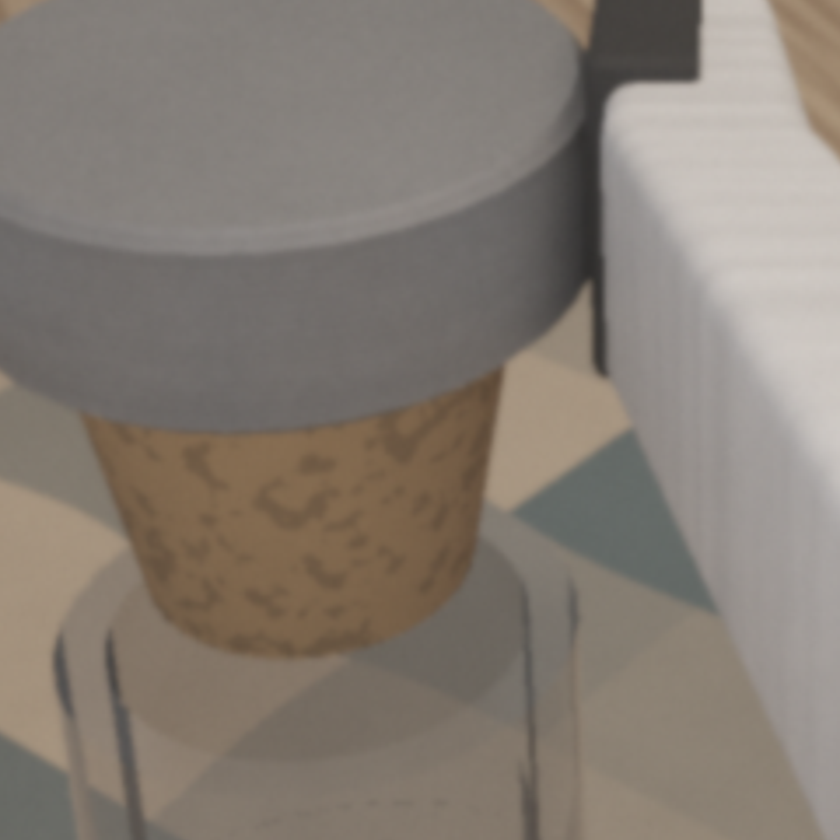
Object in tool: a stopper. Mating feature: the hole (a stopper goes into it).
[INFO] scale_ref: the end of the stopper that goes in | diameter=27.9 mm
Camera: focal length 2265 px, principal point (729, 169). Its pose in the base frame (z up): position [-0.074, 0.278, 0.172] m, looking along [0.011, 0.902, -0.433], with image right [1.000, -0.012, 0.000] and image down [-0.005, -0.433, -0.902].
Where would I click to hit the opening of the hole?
(320, 622)
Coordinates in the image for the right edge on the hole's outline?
(527, 595)
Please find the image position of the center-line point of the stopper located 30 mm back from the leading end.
(273, 156)
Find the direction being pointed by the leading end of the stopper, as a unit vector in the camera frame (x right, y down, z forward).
[-0.01, 0.88, 0.48]
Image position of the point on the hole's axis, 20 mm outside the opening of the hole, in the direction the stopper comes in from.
(295, 368)
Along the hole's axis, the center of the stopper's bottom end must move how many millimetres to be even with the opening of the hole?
6.1 mm
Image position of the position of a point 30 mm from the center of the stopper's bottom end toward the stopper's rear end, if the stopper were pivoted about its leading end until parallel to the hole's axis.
(273, 143)
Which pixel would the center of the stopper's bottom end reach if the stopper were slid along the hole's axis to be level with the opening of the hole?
(319, 624)
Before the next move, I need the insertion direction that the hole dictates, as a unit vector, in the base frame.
[0.00, 0.00, -1.00]
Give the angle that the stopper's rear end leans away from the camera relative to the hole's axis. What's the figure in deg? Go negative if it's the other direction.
-3
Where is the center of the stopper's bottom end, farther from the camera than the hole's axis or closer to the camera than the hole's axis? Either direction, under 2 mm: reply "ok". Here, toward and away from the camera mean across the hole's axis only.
ok
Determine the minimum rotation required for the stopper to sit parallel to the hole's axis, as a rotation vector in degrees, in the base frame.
[-3, -1, 0]
